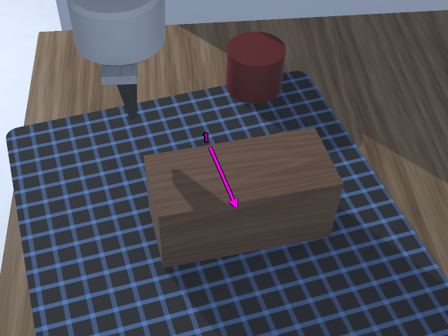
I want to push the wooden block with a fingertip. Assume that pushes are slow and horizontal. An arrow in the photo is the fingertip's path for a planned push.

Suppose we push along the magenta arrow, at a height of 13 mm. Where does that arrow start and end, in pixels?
From [210, 147] to [235, 206]

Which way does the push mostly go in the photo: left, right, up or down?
down

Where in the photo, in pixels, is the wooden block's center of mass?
[239, 197]

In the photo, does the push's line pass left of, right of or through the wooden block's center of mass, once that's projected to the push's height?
Through it

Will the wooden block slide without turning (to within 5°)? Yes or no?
Yes
